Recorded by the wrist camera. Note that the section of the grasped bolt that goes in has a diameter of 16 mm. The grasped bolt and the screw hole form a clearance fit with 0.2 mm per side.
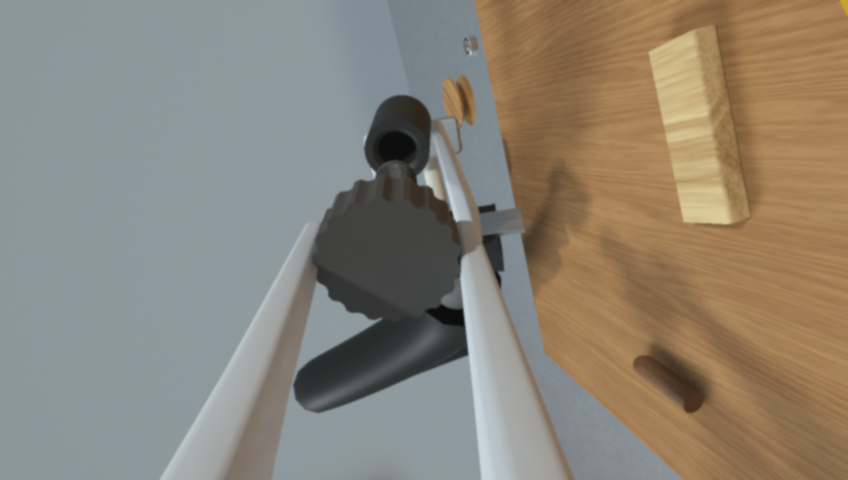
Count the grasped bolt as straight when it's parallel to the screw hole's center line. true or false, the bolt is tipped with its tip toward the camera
false
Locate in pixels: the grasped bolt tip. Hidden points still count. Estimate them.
[396, 180]
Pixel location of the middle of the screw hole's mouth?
[396, 151]
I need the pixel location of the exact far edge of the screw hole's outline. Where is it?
[393, 169]
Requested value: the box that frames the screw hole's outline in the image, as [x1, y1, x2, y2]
[377, 132, 416, 169]
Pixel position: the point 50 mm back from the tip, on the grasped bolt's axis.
[388, 255]
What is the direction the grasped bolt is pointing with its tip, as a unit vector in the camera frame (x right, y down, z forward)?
[-0.01, -0.52, 0.86]
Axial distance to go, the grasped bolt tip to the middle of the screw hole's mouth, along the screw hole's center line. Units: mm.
25.5 mm
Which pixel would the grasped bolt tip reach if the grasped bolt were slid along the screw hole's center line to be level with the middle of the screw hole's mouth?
[401, 150]
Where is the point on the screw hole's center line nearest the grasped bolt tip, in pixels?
[390, 181]
